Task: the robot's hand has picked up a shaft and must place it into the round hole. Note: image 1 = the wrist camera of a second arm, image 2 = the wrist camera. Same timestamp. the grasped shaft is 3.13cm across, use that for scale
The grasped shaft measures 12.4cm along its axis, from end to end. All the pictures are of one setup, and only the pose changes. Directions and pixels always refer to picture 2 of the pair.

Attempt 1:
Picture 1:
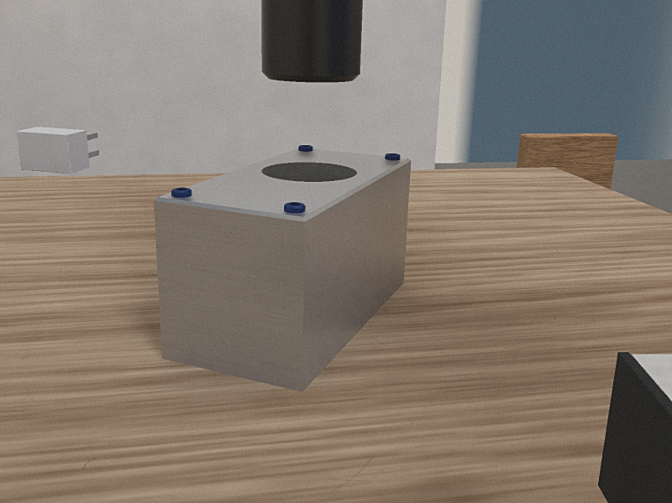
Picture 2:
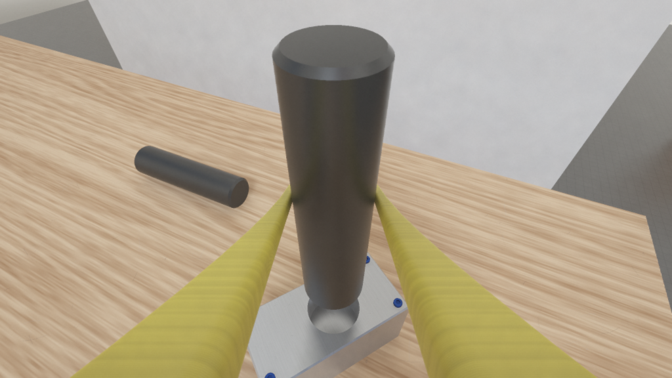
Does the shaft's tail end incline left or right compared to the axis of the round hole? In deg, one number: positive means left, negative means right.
0
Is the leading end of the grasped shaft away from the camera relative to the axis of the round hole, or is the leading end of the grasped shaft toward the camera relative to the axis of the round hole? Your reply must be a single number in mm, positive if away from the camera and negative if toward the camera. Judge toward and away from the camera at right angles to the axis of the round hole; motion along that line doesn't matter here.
0.0
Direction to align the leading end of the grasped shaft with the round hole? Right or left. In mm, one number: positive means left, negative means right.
0.0
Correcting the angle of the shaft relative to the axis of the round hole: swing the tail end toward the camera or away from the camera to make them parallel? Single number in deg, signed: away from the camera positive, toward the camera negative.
0
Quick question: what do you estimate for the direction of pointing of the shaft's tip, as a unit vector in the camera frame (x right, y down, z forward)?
[0.00, 0.69, 0.72]
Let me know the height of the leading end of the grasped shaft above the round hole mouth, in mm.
30.0 mm

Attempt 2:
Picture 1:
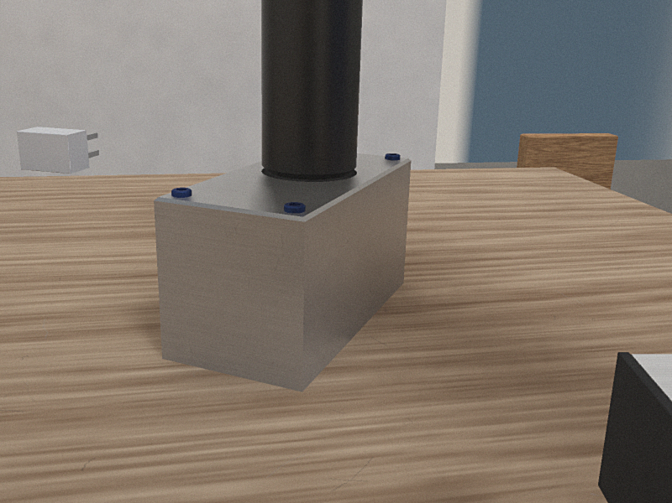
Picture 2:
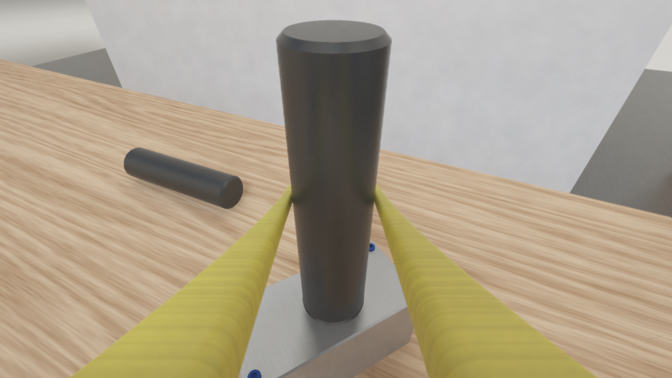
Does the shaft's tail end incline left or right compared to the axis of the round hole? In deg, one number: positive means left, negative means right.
0
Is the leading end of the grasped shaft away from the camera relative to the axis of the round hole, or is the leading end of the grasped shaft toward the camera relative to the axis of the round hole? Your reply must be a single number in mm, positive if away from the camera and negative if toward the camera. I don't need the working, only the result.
0.1
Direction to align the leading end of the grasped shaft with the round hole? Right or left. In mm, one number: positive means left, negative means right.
0.0
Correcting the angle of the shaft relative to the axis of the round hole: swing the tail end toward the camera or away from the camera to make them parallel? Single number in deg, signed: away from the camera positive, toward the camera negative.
0
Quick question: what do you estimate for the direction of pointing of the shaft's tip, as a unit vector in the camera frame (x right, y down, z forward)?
[0.00, 0.78, 0.63]
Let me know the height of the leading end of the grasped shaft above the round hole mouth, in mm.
0.2 mm

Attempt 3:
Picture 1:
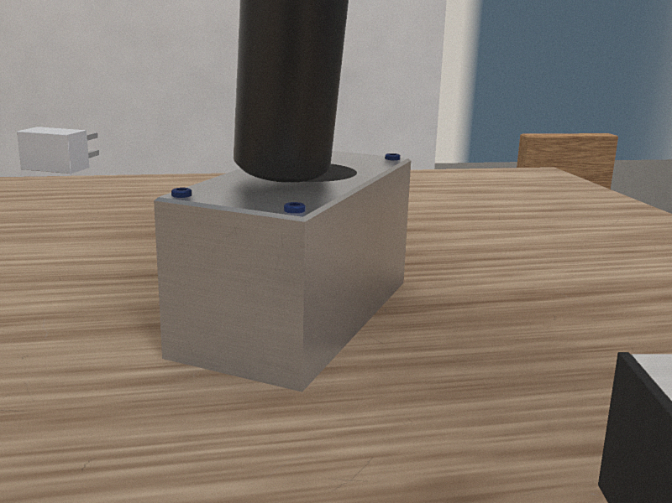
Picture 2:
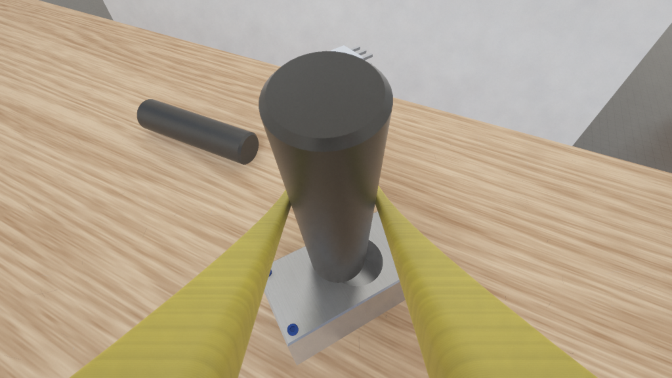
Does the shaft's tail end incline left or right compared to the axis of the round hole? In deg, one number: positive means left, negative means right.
1
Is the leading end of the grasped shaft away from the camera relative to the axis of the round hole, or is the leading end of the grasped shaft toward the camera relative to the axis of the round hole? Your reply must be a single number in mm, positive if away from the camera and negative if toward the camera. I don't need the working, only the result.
0.2
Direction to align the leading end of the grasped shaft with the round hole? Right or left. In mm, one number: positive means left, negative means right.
-10.3
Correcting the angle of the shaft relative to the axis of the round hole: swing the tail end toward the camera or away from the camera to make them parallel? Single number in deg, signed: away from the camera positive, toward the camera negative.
10
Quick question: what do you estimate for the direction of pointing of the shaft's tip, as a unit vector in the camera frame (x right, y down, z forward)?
[0.04, 0.48, 0.88]
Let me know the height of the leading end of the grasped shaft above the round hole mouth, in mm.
2.5 mm

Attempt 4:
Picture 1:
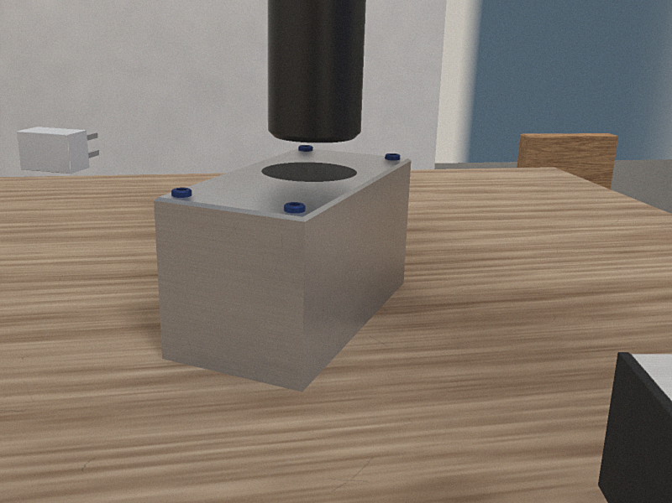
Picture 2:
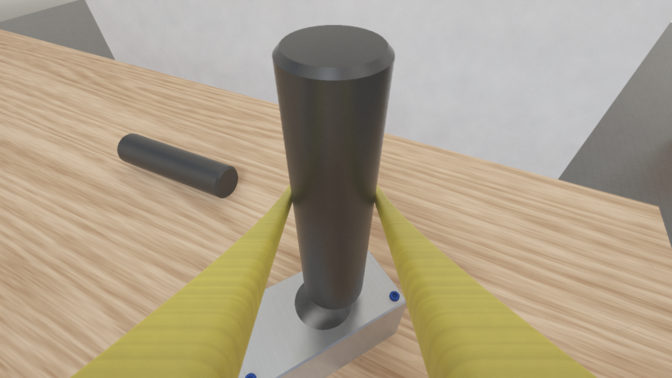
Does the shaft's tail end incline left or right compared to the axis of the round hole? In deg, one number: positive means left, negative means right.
0
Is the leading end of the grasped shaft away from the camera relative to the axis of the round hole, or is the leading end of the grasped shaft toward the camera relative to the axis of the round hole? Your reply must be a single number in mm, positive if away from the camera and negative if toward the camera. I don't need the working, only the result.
4.8
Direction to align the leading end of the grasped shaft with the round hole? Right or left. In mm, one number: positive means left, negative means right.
5.7
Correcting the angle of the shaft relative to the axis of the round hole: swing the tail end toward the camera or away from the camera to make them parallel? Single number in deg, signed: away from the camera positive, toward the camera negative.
0
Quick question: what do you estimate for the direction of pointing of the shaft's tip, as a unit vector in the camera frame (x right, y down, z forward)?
[0.00, 0.69, 0.72]
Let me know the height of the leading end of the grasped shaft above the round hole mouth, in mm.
10.5 mm

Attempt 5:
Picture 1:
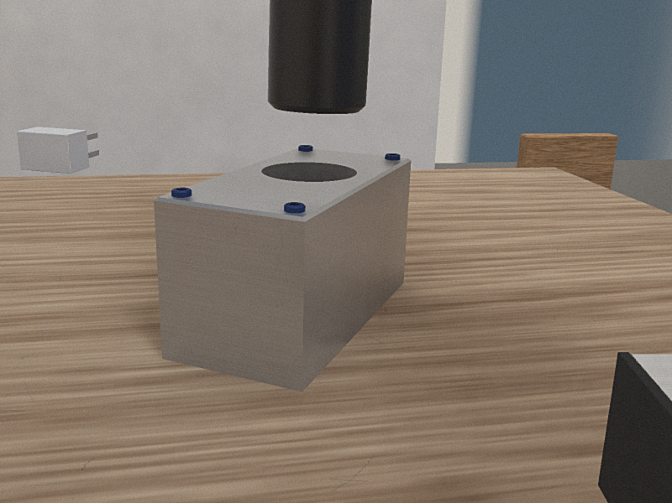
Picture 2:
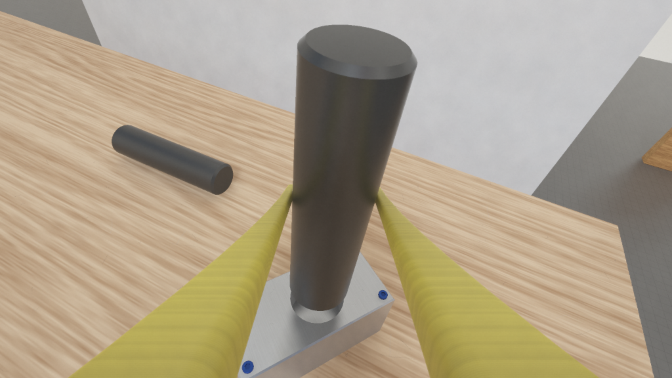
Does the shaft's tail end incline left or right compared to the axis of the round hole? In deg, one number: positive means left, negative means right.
-2
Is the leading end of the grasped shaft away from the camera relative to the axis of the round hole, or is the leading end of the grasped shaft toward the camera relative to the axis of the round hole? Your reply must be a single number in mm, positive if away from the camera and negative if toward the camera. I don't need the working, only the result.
-3.3
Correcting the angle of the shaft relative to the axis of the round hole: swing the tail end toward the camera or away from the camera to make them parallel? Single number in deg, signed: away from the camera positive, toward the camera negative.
0
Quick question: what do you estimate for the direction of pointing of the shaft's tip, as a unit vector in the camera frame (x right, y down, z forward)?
[-0.11, 0.70, 0.71]
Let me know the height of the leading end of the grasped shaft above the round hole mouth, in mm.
20.7 mm
